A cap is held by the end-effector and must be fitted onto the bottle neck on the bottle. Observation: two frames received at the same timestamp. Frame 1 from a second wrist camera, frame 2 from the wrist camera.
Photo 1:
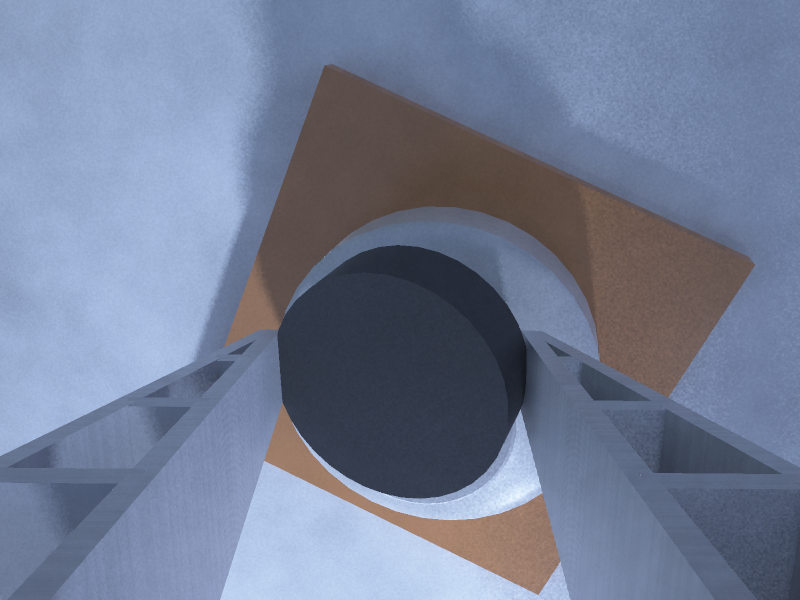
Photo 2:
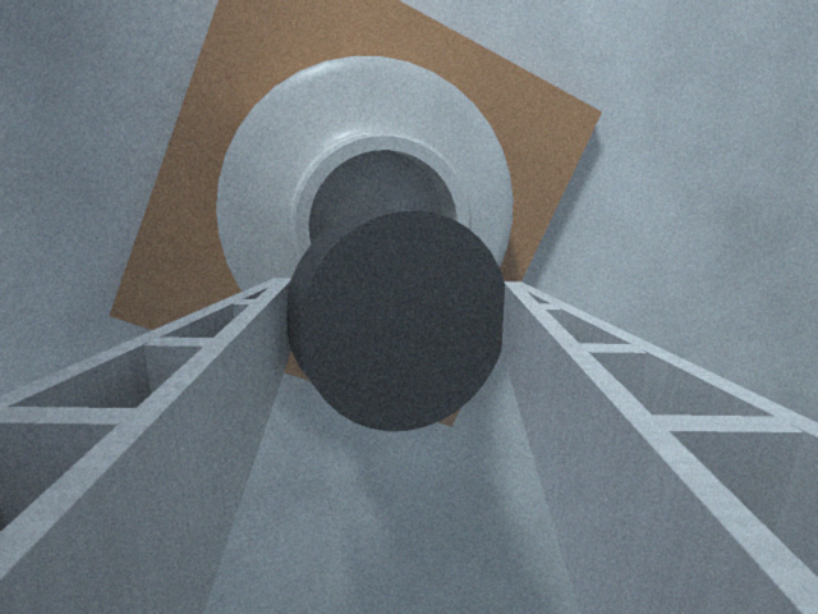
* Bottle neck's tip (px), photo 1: (416, 422)
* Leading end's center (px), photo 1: (414, 355)
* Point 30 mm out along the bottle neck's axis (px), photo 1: (389, 493)
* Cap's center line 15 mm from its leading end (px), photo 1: (387, 388)
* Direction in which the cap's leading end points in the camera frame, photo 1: [0.38, -0.38, 0.84]
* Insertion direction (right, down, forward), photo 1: [0.20, -0.33, 0.92]
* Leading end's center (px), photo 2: (386, 310)
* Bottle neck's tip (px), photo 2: (384, 227)
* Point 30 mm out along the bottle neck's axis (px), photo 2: (408, 248)
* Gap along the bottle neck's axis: 6 mm
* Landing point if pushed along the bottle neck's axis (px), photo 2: (382, 304)
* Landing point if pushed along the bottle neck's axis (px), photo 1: (419, 344)
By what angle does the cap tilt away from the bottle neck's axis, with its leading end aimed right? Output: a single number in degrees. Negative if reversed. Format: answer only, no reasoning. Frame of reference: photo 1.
9
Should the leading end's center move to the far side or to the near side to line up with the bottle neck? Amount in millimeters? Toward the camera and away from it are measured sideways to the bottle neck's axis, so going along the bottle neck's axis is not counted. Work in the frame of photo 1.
Far side, 19 mm
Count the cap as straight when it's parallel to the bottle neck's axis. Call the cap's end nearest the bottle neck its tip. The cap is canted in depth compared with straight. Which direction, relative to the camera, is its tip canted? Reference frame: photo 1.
Toward the camera
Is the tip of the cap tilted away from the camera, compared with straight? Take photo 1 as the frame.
No
